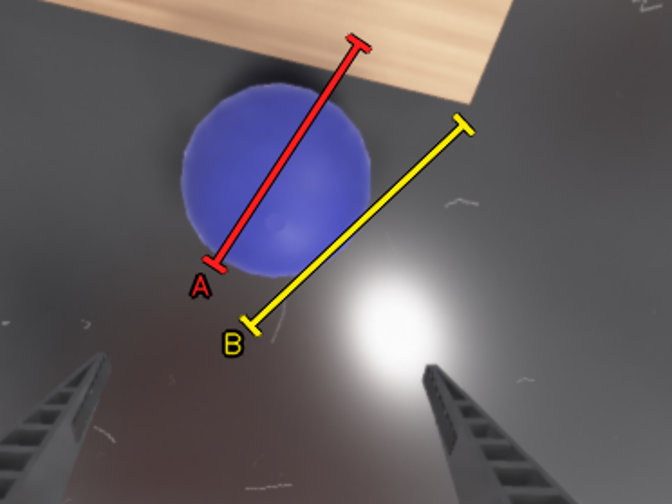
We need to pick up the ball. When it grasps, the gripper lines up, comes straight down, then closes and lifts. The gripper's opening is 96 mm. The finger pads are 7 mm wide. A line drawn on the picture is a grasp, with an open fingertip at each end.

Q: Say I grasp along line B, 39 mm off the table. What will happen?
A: It slips out as the fingers close.
